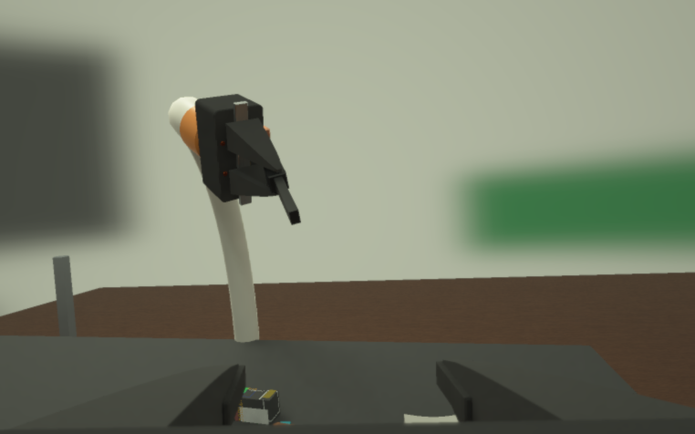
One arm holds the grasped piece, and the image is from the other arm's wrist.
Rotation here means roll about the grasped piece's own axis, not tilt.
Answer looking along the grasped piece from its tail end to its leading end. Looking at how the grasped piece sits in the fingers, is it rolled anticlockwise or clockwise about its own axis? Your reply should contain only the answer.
clockwise
